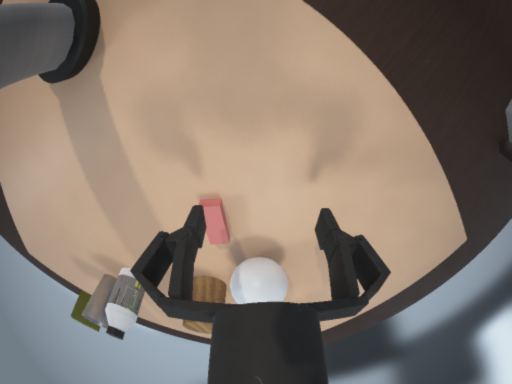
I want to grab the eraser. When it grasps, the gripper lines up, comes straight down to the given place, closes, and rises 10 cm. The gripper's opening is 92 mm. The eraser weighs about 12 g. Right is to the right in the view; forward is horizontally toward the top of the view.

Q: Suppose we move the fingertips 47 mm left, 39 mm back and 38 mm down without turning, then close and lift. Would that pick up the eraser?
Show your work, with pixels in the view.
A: Open fingertips: [176, 218] and [259, 222]
Their height above the table: 4 mm
Way in: clear.
The fingers overlap it by 9 mm from their tips.
Width at the pads: 22 mm
Once gripped, the pads press on it head-on.
Weight: about 12 g
Center of mass: [215, 223], 1 mm horizontally from the middle of where it's gripped
The pads can hold that.
Answer: Yes

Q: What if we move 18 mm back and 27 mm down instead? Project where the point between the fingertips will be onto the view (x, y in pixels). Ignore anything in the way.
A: [260, 212]

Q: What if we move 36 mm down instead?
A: [261, 192]
